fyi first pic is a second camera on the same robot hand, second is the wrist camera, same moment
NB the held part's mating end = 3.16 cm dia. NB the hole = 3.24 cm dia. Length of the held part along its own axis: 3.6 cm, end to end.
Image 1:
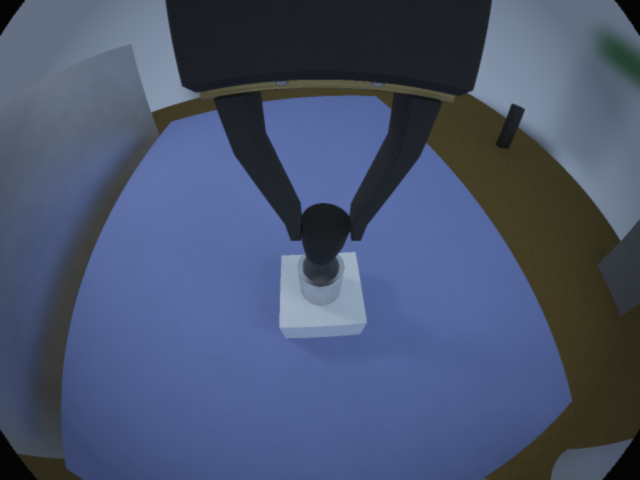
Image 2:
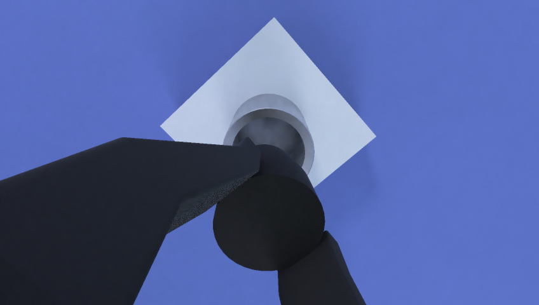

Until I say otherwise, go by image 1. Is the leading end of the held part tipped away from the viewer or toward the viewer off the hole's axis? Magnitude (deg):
1 degree away
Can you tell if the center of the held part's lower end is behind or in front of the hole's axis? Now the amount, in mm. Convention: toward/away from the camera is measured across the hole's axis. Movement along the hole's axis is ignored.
1.9 mm in front
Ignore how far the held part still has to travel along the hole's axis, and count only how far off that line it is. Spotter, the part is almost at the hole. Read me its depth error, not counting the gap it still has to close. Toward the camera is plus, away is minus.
+1.9 mm
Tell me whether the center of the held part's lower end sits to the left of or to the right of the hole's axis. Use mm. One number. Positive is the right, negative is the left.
-0.5
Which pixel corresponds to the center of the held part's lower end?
[320, 251]
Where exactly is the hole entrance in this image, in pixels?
[320, 266]
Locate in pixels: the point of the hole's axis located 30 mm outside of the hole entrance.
[320, 245]
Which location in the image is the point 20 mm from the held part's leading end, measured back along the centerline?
[323, 236]
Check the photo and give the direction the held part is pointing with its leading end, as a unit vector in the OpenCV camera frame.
[-0.11, 0.62, 0.77]
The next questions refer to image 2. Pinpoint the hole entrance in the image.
[268, 153]
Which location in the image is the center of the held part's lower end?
[263, 173]
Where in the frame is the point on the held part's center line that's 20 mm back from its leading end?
[266, 198]
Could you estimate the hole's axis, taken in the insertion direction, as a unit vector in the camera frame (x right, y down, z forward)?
[0.00, -0.28, 0.96]
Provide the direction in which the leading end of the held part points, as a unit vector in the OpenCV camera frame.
[-0.06, -0.38, 0.92]
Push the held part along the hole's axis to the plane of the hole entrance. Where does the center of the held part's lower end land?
[264, 155]
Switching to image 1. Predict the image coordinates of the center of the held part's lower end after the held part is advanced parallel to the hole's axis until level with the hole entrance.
[320, 268]
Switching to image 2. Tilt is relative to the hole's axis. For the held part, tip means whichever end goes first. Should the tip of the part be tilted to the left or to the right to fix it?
The tip should be tilted to the right.
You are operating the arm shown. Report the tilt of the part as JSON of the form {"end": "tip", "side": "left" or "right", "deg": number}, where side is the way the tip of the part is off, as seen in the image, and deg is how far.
{"end": "tip", "side": "left", "deg": 4}
